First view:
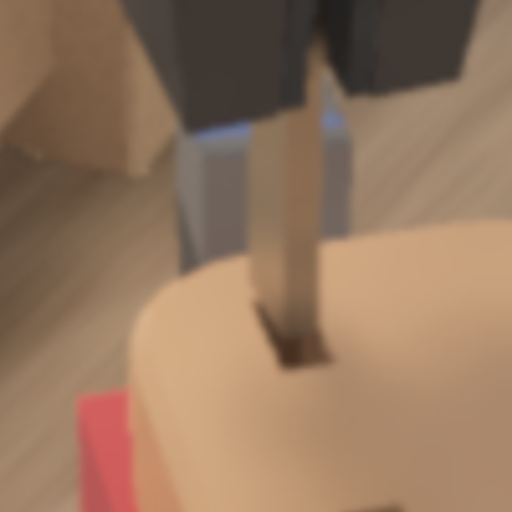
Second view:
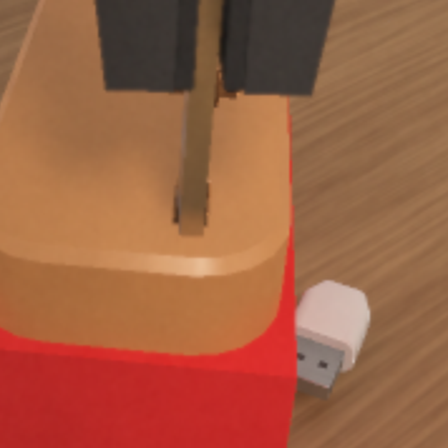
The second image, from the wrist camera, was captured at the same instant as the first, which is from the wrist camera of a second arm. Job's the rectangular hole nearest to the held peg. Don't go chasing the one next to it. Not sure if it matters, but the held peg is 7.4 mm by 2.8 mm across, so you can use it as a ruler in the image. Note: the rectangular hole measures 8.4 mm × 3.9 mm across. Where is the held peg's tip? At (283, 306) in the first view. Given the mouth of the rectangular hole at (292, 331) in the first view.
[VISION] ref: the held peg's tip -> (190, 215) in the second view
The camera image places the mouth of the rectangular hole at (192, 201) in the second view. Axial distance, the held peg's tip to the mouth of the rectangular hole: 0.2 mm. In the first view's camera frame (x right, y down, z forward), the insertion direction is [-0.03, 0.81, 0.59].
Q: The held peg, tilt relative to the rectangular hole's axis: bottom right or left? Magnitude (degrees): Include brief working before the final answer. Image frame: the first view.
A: Bottom at (283, 306)
10 mm back along its center line: (284, 198)
If it were straight, that would be at (284, 198)
The difference has a component of 0.0 px right
At about 13.7 px/mm, that's 0.0 / 13.7 = 0.0 mm
Its rear end leans asin(0.0 / 10) = 0° that way
Answer: 0 degrees

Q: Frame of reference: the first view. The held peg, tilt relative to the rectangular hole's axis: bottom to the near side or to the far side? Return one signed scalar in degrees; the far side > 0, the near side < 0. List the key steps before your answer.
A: Bottom at (283, 306)
10 mm back along its center line: (284, 198)
If it were straight, that would be at (284, 198)
The difference has a component of 0.0 px to the far side
At about 8.02 px/mm, that's 0.0 / 8.02 = 0.0 mm
Its rear end leans asin(0.0 / 10) = 0° that way
Answer: 0

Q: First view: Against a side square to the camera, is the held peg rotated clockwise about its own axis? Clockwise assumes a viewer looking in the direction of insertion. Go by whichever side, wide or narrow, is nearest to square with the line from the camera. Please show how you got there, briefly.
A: Across its bottom, its midline runs from (265, 310) to (301, 302)
Square to the camera, that would run from (264, 306) to (302, 307)
So it's rolled about 21° counterclockwise
Answer: No

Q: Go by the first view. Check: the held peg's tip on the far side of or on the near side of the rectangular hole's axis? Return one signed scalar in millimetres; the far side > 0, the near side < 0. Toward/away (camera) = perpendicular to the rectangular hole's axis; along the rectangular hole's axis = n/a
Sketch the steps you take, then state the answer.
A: The first view: bottom at (283, 306), rectangular hole at (292, 331)
The second view: bottom at (190, 215), rectangular hole at (192, 201)
Let g be the gap along the axis, d the offset away from the first view's camera, and s the offset to the right in the first view
s ≈ -0.7 mm
In the first view it looks 1.8 mm out along the axis: 0.79 g + 0.62 d = 1.8
In the second view it looks -1.7 mm out along the axis: 0.77 g - 0.61 d + 0.18 s = -1.7
Solving: g = 0.1 mm, d = 2.7 mm
Answer: 2.7

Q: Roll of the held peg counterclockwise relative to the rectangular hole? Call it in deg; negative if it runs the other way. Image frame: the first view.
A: 5

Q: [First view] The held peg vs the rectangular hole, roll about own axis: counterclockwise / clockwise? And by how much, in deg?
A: 5 degrees counterclockwise
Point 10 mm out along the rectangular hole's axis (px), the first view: (294, 222)
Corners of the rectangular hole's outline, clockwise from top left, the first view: (253, 301), (302, 293), (332, 361), (281, 369)
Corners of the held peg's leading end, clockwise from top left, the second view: (177, 195), (200, 195), (203, 236), (179, 235)
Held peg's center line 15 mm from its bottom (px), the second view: (197, 112)
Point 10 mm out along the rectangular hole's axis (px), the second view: (196, 134)
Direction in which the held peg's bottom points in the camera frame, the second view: [-0.04, 0.86, 0.52]
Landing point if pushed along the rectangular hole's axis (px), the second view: (190, 216)
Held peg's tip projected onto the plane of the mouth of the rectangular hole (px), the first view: (283, 308)
